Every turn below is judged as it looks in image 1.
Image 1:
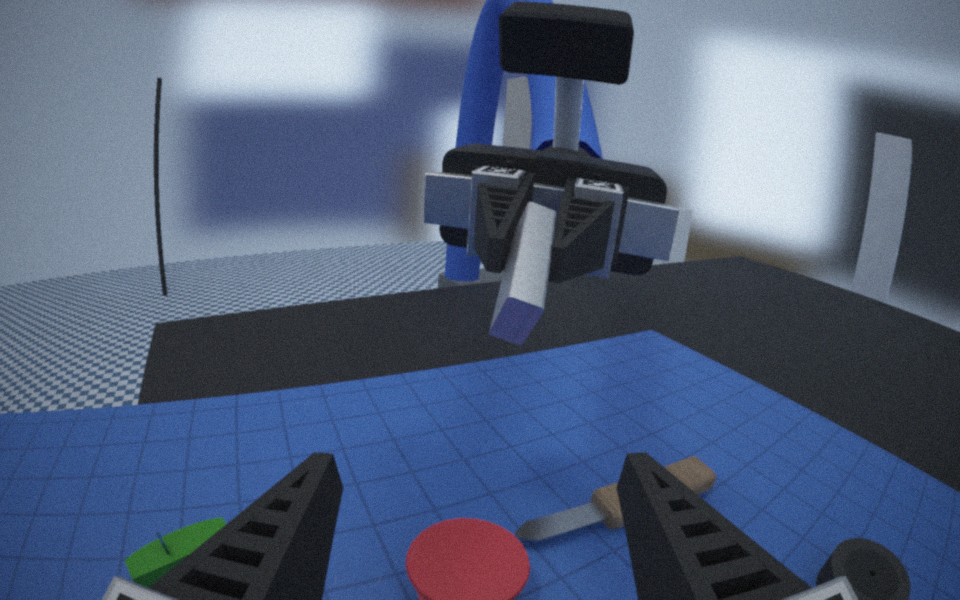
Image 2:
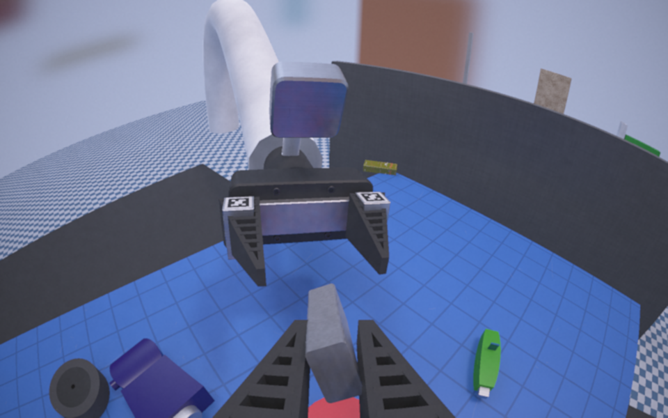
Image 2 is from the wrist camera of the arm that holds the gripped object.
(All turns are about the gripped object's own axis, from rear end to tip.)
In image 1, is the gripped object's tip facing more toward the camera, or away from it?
toward
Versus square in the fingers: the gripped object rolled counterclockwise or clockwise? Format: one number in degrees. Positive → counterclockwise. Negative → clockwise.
-18
